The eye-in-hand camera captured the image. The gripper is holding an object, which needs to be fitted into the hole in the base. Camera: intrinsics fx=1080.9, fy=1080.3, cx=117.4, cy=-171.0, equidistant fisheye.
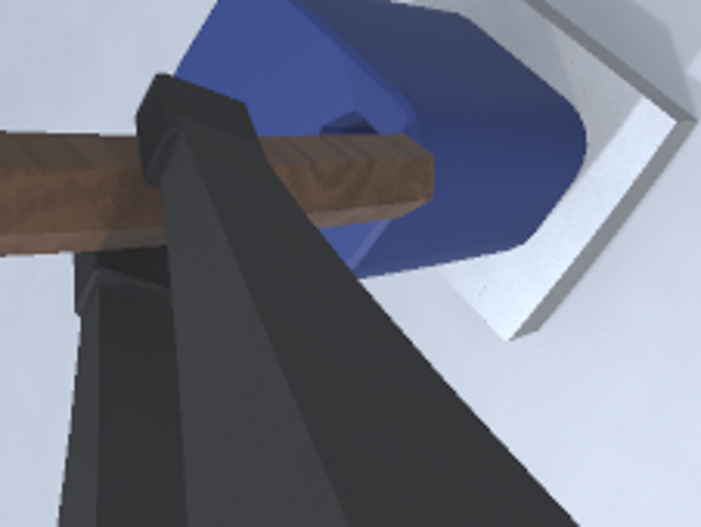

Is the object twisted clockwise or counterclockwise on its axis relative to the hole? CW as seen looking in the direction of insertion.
counterclockwise

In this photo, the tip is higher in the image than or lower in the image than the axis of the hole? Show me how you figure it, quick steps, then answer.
Tip at (403, 175), hole at (348, 153)
Gap along the axis ≈ 2.9 mm
Pushed straight in, it lands at (413, 175)
Its miss has a component of 23.7 px down in the image
Scale that way ≈ 6.15 px/mm
Offset = 23.7 / 6.15 = 3.9 mm
So: lower

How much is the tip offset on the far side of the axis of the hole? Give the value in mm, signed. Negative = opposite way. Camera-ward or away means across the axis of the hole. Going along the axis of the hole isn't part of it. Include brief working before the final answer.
Tip at (403, 175), hole at (348, 153)
Gap along the axis ≈ 2.9 mm
Pushed straight in, it lands at (413, 175)
Its miss has a component of 64.5 px closer to the camera
Scale that way ≈ 5.19 px/mm
Offset = 64.5 / 5.19 = 12.4 mm
So: -12.4

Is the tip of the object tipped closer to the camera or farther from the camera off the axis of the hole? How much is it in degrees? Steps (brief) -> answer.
Tip at (403, 175)
50 mm back along its center line: (186, 189)
If it were straight, that would be at (181, 182)
The difference has a component of 5.5 px closer to the camera
At about 6.08 px/mm, that's 5.5 / 6.08 = 0.9 mm
Its rear end leans asin(0.9 / 50) = 1° that way, so its tip points farther from the camera
So: farther, 1°
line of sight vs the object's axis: 31°
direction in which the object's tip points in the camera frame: [0.72, 0.21, 0.66]
